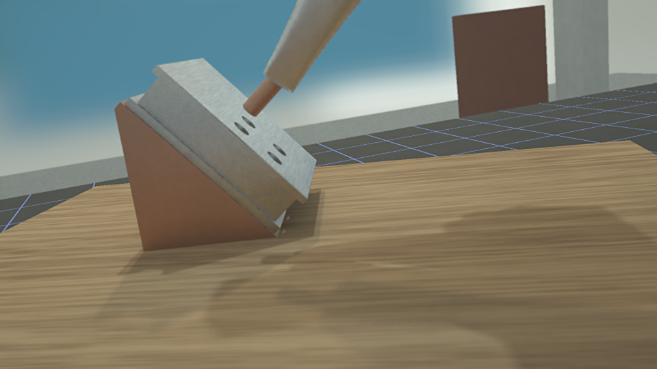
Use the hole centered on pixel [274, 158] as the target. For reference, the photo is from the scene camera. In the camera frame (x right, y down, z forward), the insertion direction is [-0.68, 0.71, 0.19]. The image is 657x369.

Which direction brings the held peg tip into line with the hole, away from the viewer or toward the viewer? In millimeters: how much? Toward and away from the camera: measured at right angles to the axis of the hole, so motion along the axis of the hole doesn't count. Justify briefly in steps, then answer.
Tip at (248, 111), hole at (274, 158)
Gap along the axis ≈ 12.9 mm
Pushed straight in, it lands at (229, 133)
Its miss has a component of 11.2 px toward the viewer
Scale that way ≈ 0.52 px/mm
Offset = 11.2 / 0.52 = 21.5 mm
Answer: 21.5 mm away
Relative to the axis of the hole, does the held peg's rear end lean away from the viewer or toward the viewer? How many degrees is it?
2° away
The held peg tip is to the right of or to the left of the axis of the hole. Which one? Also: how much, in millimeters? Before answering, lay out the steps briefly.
Tip at (248, 111), hole at (274, 158)
Gap along the axis ≈ 12.9 mm
Pushed straight in, it lands at (229, 133)
Its miss has a component of 50.3 px to the left
Scale that way ≈ 2.19 px/mm
Offset = 50.3 / 2.19 = 23.0 mm
Answer: 23.0 mm left
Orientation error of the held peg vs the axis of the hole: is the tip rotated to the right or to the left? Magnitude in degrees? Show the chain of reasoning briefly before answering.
Tip at (248, 111)
10 mm back along its center line: (263, 94)
If it were straight, that would be at (263, 94)
The difference has a component of 0.0 px to the right
At about 2.34 px/mm, that's 0.0 / 2.34 = 0.0 mm
Its rear end leans asin(0.0 / 10) = 0° that way
Answer: 0°
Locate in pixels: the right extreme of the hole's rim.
(282, 164)
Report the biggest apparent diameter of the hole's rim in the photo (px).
19
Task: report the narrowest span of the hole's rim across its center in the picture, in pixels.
4
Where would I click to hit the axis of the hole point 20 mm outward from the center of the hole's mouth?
(302, 127)
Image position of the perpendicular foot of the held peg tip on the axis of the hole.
(292, 138)
